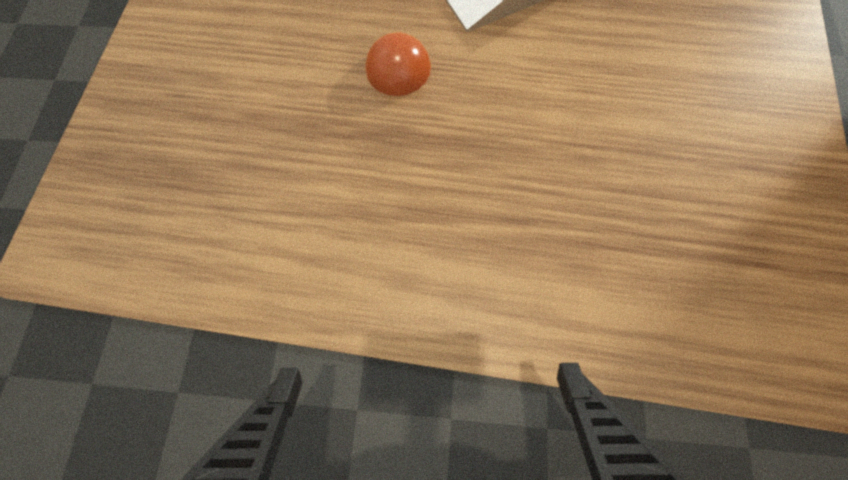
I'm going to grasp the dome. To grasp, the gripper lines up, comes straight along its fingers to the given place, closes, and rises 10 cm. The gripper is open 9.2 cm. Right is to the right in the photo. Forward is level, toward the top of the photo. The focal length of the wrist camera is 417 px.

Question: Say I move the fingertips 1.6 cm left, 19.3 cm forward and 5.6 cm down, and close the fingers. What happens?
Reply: It's held firmly, and lifts cleanly.

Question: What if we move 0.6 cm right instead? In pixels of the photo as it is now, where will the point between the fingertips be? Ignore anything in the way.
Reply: (445, 372)

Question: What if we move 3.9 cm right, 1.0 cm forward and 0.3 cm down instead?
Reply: (532, 344)

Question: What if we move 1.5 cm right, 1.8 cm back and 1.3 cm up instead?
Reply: (473, 430)
